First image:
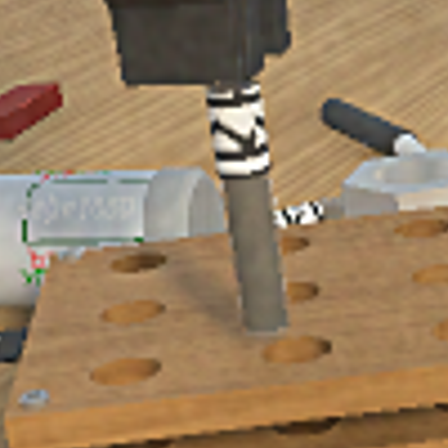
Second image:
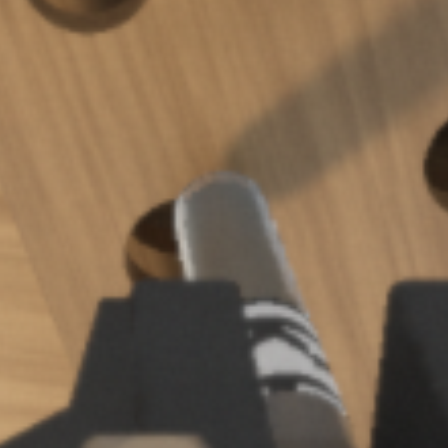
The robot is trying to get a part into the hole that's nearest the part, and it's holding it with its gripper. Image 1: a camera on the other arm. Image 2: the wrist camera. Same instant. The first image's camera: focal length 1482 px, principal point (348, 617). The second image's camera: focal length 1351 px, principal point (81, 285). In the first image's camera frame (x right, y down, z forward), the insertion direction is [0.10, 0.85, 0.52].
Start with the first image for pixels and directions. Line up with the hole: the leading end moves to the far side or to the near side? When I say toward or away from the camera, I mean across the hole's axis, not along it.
near side

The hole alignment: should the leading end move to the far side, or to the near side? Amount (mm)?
near side, 5 mm

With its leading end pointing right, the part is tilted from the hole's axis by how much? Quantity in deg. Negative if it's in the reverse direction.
1

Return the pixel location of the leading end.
(267, 329)

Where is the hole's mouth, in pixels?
(296, 350)

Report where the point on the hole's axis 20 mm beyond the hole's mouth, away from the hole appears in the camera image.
(284, 250)

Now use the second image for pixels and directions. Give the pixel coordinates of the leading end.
(220, 211)

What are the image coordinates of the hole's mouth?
(186, 255)

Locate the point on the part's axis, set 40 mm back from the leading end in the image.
(275, 405)

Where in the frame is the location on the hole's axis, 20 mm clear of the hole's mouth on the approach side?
(202, 344)

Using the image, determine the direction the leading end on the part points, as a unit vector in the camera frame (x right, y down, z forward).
[-0.02, -0.43, 0.90]

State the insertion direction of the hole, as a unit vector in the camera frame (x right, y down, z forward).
[-0.01, -0.44, 0.90]

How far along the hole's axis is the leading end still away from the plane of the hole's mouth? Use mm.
3 mm

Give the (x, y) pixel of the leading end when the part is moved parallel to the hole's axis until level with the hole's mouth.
(217, 200)

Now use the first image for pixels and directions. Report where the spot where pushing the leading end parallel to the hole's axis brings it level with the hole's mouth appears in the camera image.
(269, 344)

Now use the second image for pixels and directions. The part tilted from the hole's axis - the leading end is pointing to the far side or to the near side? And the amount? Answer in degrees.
far side, 1°
